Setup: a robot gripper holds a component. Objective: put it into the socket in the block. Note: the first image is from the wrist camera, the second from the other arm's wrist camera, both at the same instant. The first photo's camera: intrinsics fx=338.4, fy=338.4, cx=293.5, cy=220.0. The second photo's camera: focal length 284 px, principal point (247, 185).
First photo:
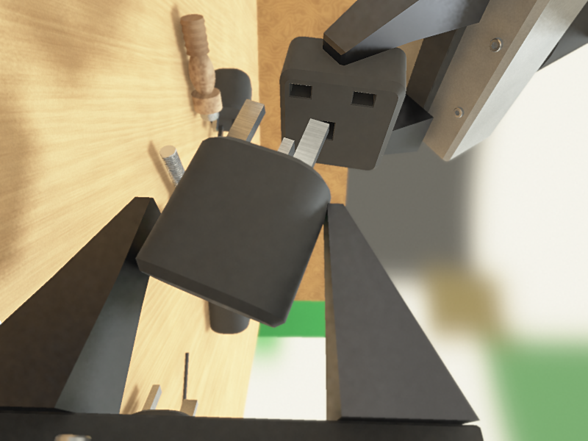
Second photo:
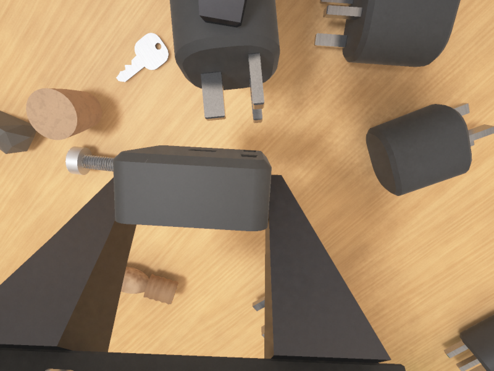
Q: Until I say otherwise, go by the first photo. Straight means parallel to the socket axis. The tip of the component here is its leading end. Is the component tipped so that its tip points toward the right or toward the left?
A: Its tip points toward the right.

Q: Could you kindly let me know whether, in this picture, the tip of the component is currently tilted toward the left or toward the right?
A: The tip is tilted toward the right.

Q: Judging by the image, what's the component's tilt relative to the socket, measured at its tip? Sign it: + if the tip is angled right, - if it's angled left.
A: 10.6°

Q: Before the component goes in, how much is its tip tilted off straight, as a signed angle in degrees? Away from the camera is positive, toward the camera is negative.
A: -9.8°

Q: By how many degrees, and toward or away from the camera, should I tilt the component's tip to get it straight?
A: 9.8 degrees, away from the camera.

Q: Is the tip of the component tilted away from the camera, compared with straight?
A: No

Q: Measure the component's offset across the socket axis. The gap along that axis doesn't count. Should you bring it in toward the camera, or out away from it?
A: Out away from it

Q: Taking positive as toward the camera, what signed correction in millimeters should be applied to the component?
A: -1 mm

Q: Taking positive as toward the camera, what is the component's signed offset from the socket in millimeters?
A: +1 mm

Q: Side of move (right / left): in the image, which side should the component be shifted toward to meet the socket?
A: Right

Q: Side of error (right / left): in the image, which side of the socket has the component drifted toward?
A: Left

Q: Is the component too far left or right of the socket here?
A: left
